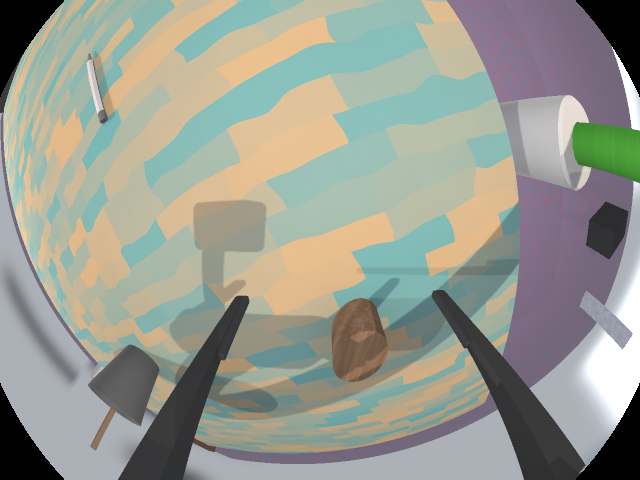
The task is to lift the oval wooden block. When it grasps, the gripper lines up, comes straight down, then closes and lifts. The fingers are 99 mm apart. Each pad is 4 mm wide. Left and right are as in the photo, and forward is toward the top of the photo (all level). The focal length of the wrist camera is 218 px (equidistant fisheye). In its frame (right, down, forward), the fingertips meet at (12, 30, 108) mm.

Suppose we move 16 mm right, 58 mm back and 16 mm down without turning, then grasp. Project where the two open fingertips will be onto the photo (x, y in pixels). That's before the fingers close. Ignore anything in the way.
(290, 347) and (420, 340)

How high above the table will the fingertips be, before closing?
21 mm

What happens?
It's held firmly, and lifts cleanly.

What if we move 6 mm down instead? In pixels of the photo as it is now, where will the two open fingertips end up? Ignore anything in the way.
(252, 292) and (427, 287)
